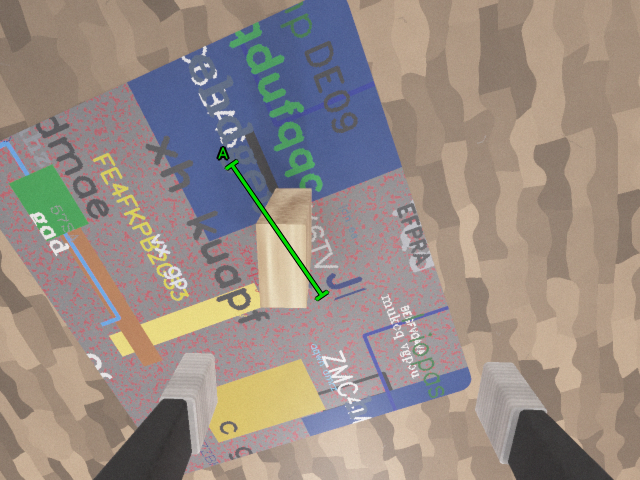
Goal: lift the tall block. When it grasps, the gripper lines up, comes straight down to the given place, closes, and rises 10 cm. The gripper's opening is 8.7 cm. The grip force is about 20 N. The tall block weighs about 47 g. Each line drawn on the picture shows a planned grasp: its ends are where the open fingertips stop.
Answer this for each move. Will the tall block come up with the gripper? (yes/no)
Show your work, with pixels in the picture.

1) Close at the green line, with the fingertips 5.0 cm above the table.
Open fingertips: (231, 164) and (322, 295)
Way in: clear.
The fingers overlap it by 2.9 cm from their tips.
Width at the pads: 4.8 cm
Once gripped, the pads press on it head-on.
Weight: about 47 g
Center of mass: (289, 240), 0.0 cm horizontally from the middle of where it's gripped
The pads can hold that.
Answer: yes
